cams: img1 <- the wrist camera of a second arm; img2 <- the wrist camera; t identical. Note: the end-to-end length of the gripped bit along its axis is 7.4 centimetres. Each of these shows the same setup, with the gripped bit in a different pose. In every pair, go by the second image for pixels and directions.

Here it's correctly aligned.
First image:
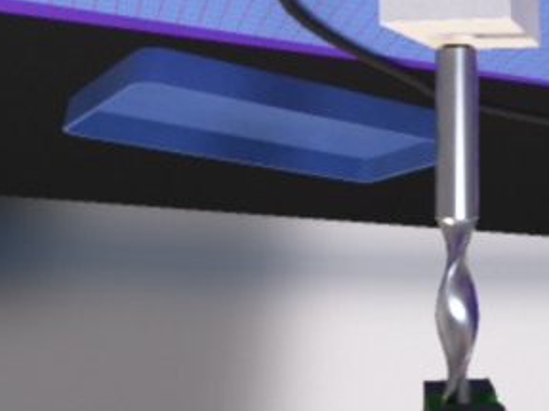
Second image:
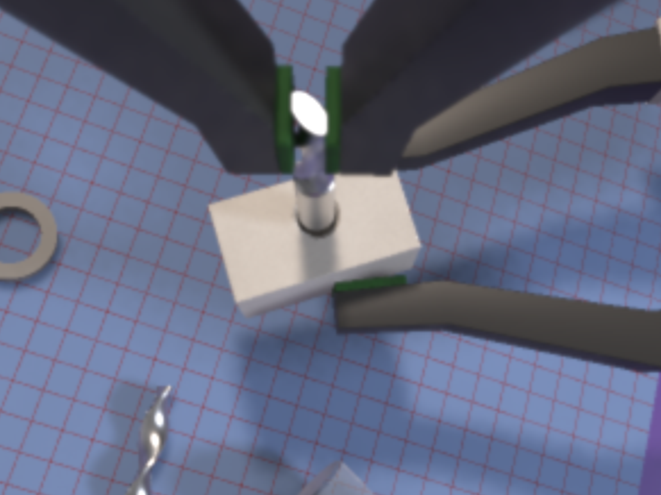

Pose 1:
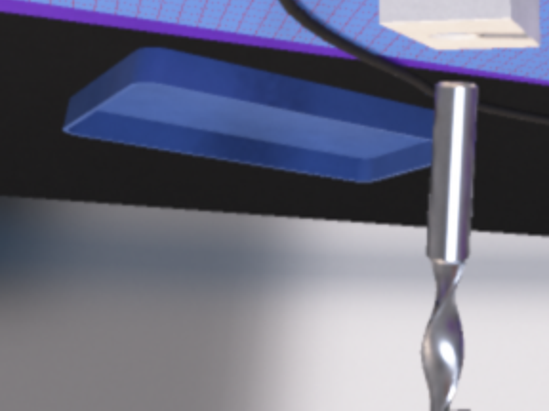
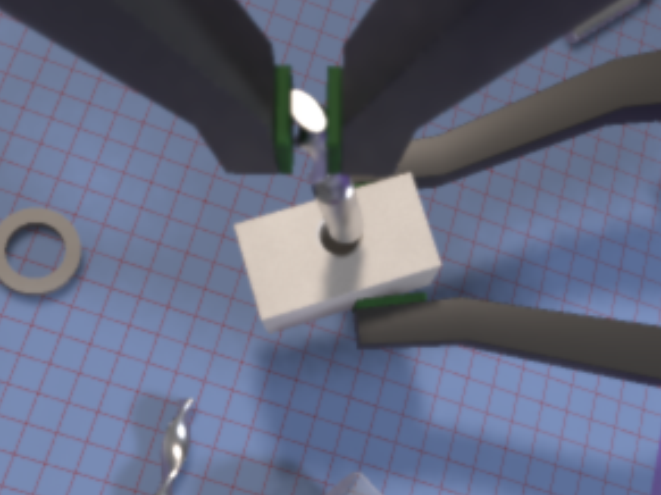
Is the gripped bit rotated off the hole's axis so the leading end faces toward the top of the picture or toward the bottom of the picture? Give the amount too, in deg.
3 deg down

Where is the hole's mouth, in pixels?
(339, 234)

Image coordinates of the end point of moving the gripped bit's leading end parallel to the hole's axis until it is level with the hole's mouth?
(346, 234)

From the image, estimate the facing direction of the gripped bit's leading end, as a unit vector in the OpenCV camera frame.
[0.07, 0.29, 0.95]

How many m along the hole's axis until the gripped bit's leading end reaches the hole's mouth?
0.0091 m
